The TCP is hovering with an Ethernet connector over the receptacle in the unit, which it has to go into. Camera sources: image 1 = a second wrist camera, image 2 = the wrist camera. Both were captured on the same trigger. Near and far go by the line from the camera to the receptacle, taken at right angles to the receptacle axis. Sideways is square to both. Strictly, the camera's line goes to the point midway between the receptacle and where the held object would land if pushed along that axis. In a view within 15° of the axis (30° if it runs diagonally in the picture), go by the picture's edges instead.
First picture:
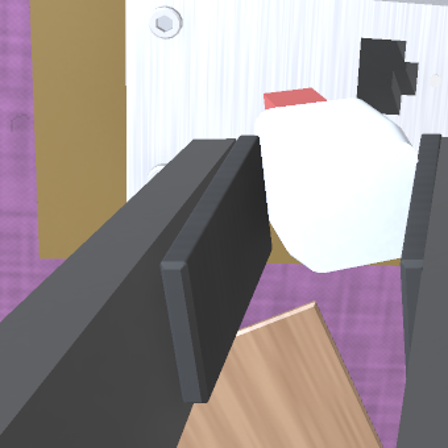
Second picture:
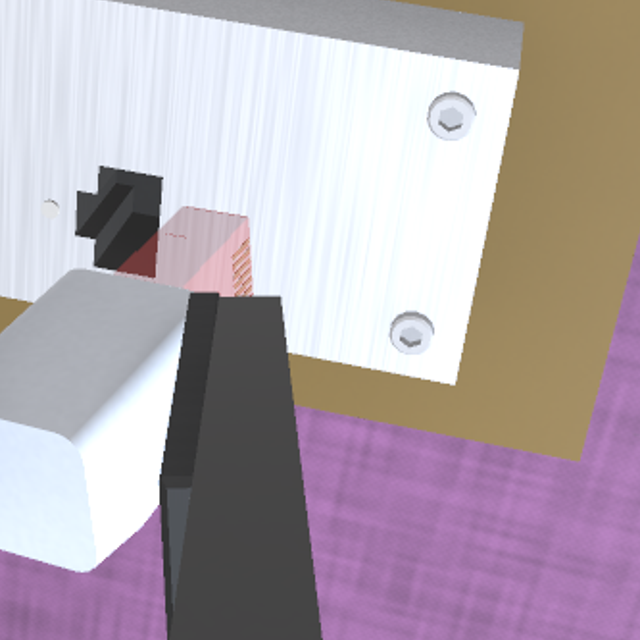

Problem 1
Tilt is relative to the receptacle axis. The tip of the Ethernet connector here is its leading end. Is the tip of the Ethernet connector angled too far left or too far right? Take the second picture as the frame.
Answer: Too far right

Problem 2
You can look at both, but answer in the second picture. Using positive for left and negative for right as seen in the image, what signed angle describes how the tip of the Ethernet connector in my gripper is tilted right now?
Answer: -8.7°

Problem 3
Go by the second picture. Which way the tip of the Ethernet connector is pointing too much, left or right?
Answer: It points too much to the right.

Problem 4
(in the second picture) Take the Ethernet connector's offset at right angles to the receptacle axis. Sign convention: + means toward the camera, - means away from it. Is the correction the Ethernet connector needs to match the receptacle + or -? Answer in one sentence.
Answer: The correction is -.

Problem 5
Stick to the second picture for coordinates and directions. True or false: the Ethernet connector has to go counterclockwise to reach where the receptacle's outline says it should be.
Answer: False.

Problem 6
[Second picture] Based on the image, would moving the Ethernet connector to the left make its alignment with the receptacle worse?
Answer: No

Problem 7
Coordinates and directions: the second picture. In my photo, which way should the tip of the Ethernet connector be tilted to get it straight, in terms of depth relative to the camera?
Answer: Away from the camera
